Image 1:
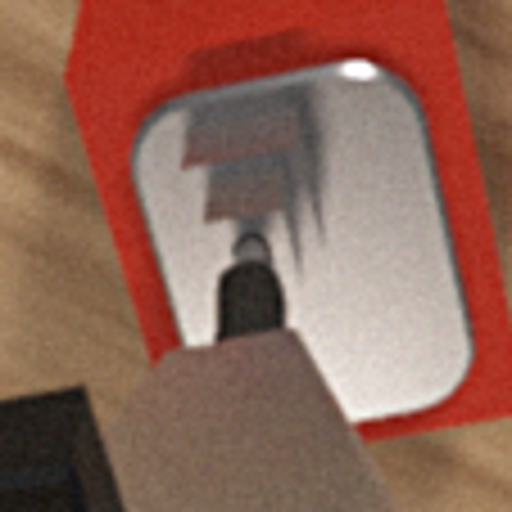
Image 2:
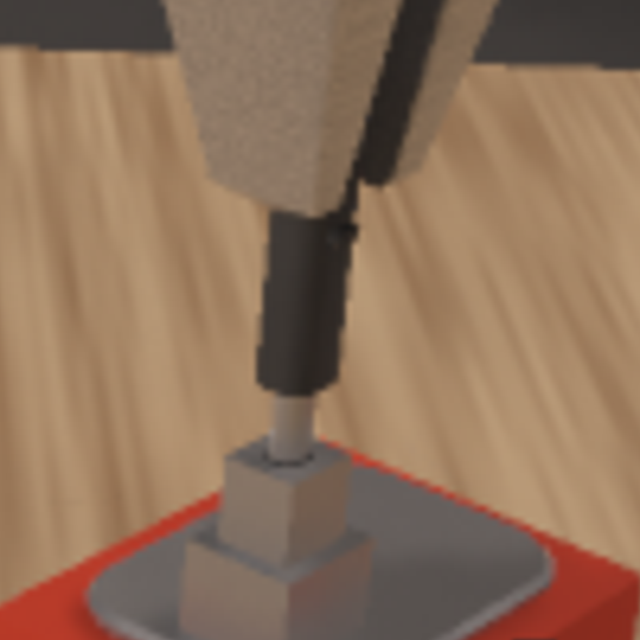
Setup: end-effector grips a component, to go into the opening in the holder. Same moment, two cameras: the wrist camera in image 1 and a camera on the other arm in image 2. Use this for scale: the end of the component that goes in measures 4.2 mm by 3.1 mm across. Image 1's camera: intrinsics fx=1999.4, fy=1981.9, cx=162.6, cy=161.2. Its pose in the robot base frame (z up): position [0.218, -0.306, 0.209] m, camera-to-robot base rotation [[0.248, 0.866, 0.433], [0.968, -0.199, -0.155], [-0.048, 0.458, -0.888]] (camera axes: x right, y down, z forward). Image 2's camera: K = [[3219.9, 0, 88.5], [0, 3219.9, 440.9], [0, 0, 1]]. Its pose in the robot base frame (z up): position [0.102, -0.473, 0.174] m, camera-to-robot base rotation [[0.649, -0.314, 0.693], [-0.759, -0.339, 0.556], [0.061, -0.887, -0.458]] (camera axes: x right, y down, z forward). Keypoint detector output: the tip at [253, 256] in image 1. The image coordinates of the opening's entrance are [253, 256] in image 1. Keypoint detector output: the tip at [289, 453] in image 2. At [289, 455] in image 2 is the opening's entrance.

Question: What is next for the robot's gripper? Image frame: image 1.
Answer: It's lined up and straight, so push it straight in.
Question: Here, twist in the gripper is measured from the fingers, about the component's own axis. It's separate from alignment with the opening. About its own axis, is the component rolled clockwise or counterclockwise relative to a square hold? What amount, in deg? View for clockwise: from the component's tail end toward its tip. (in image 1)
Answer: Unclear from this view: probably between 23° clockwise and 5° counterclockwise. I'd look again from closer, or from another side.
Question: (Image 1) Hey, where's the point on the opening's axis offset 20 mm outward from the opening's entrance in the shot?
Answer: [251, 370]
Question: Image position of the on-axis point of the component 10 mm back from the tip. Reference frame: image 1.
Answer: [252, 311]
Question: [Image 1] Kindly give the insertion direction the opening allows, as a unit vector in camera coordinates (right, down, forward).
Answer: [0.05, -0.46, 0.89]
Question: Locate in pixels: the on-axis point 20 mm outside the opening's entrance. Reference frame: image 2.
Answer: [309, 248]
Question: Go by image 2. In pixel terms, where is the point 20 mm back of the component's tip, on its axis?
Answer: [310, 246]
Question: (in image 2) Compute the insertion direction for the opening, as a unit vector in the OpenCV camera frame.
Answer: [-0.06, 0.89, 0.46]
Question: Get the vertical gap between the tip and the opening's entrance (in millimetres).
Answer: 0.2 mm
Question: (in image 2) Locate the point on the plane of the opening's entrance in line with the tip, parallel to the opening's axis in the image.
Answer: [289, 455]
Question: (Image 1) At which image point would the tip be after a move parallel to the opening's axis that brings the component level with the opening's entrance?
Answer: [253, 256]
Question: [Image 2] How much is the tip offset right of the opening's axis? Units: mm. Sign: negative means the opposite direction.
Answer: 0.0
